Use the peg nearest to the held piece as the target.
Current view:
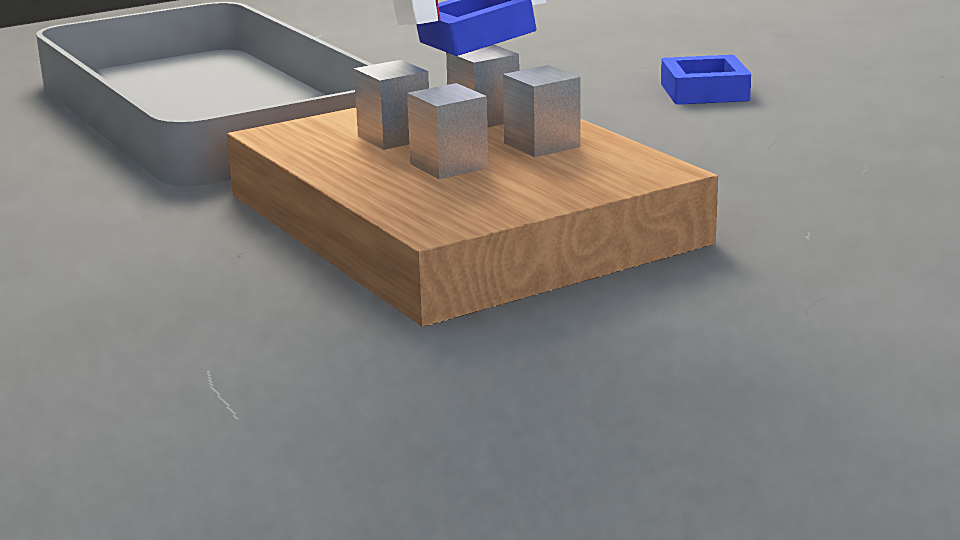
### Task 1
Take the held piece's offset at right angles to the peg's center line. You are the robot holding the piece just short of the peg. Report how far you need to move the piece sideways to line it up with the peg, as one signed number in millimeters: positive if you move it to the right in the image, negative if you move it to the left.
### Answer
+2 mm
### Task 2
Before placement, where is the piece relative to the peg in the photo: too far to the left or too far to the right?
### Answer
It's too far to the left.
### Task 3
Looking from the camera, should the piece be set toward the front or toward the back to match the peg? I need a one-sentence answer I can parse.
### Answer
It should be set toward the front.
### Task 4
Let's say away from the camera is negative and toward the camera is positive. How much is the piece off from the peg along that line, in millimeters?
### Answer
-6 mm
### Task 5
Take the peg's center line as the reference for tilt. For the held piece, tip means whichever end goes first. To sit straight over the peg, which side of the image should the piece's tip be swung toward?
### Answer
Left
